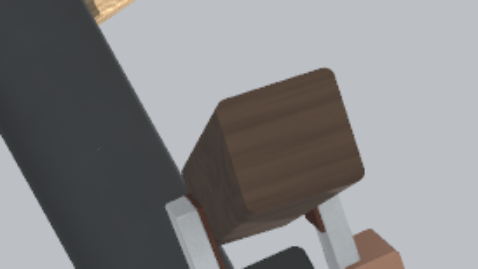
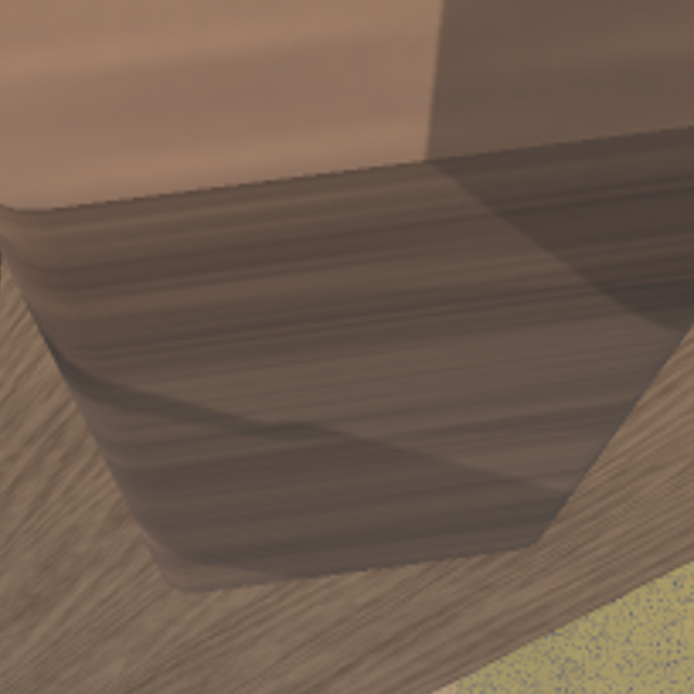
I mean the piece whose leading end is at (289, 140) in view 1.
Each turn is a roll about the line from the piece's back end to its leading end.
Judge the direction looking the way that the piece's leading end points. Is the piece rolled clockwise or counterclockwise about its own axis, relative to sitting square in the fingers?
Counterclockwise

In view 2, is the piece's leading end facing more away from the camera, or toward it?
Away
